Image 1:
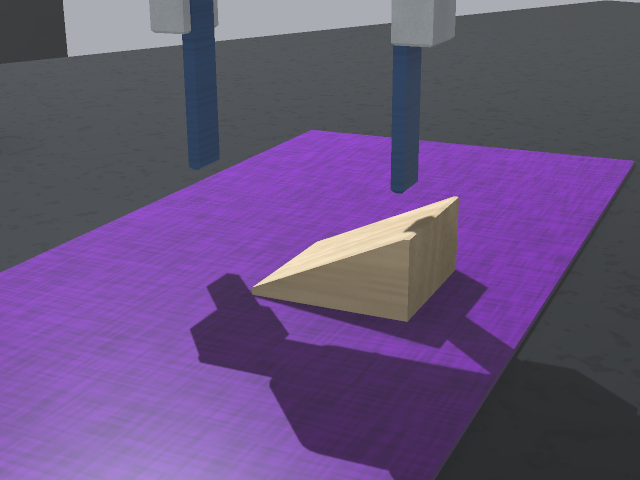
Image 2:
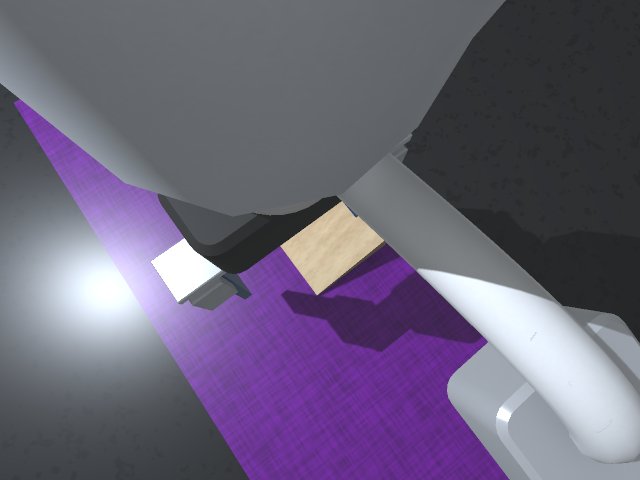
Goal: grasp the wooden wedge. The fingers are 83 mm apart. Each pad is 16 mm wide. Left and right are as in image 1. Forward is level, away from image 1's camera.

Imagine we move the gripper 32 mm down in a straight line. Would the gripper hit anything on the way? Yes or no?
Yes
